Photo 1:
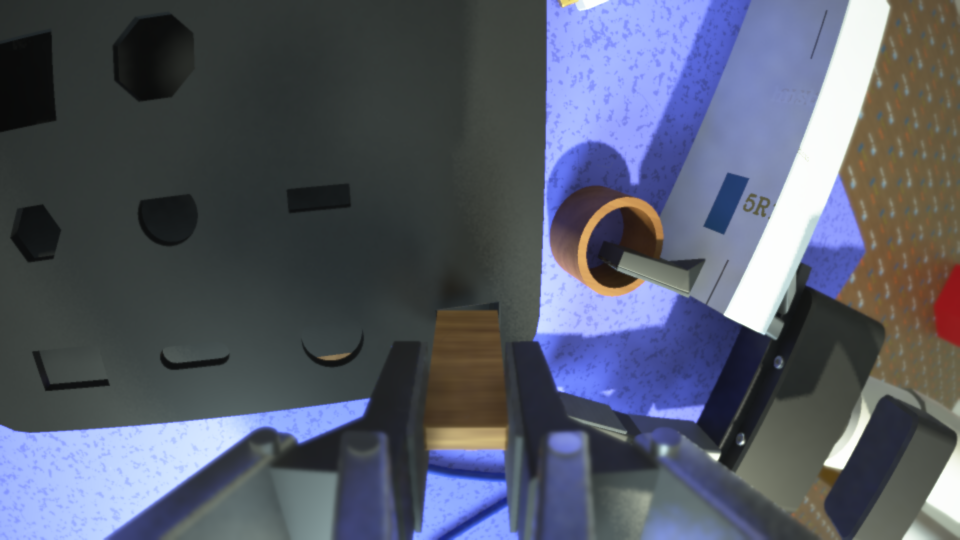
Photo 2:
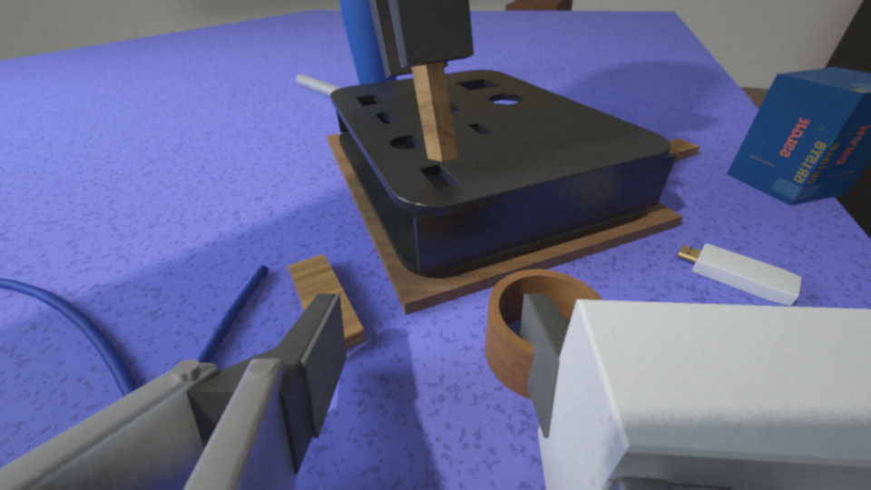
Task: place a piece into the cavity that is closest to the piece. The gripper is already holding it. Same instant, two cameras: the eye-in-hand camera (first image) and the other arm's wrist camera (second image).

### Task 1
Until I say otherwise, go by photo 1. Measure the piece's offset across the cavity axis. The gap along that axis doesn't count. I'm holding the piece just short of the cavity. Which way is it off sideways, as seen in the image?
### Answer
Left.
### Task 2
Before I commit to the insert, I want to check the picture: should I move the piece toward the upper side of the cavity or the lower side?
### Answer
Move it toward the lower side in the picture.
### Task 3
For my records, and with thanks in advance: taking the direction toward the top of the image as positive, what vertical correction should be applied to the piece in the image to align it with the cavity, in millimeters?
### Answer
-2.7 mm
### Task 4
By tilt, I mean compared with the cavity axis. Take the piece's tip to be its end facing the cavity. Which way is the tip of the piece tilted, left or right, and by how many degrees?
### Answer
Right, 18.4 degrees
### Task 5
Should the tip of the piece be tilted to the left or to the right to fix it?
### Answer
The tip should be tilted to the left.
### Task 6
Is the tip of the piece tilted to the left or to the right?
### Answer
The tip is tilted to the right.
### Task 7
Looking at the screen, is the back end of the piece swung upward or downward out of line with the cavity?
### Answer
downward
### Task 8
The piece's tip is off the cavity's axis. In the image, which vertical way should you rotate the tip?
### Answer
Down
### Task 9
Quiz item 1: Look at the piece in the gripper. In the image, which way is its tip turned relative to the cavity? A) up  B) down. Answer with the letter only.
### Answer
A
